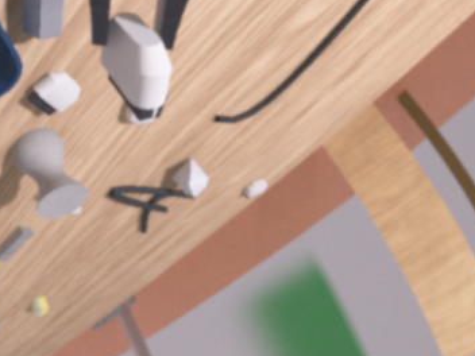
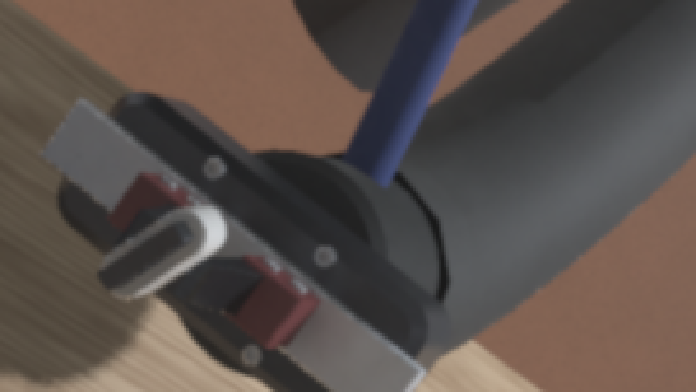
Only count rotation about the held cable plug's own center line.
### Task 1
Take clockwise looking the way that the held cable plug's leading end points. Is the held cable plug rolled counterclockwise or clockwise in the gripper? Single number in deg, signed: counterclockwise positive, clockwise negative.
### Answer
22
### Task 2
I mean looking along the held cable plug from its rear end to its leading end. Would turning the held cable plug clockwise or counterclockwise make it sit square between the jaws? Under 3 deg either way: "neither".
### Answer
clockwise
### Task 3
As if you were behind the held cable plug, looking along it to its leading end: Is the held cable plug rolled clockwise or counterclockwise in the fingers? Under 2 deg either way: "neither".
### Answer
counterclockwise
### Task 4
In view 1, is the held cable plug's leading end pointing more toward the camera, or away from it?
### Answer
away
